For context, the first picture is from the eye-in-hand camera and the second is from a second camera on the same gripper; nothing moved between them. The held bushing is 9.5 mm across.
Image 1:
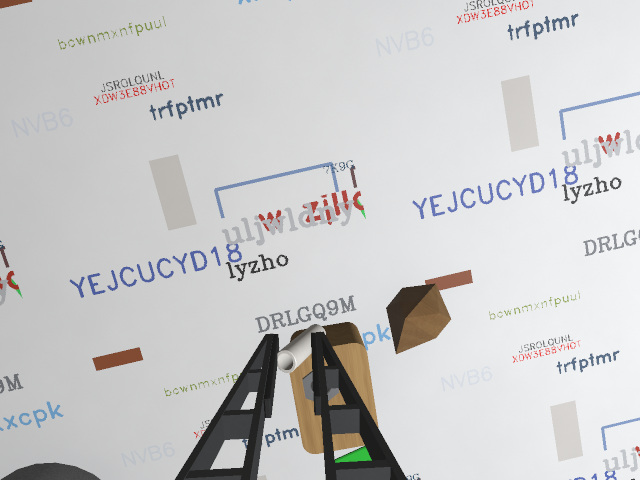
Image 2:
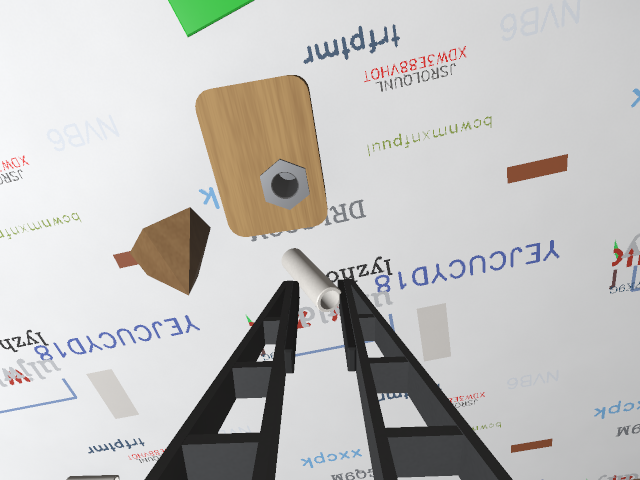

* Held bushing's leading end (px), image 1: [316, 333]
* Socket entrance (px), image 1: [320, 386]
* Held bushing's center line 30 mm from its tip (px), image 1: [287, 359]
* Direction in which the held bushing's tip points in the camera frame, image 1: [0.38, -0.11, 0.92]
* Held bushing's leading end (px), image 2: [292, 259]
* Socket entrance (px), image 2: [284, 185]
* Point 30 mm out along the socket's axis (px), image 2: [278, 213]
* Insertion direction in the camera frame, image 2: [-0.02, -0.41, 0.91]
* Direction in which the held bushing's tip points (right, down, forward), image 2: [-0.44, -0.38, 0.81]
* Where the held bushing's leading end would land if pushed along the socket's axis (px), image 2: [293, 254]
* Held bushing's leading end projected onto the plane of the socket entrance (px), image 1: [316, 330]
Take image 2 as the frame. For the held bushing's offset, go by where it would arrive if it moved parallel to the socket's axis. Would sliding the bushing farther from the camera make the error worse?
Yes
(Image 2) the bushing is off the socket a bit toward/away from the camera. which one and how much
away, 28.1 mm
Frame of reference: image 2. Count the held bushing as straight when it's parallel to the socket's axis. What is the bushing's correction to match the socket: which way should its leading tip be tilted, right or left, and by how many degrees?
Right, 25 degrees
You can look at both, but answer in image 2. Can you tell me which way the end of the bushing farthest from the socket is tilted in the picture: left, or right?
Right
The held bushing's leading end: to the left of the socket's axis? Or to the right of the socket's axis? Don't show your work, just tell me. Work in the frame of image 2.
Right
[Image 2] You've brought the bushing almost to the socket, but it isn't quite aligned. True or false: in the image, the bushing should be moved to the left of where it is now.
True
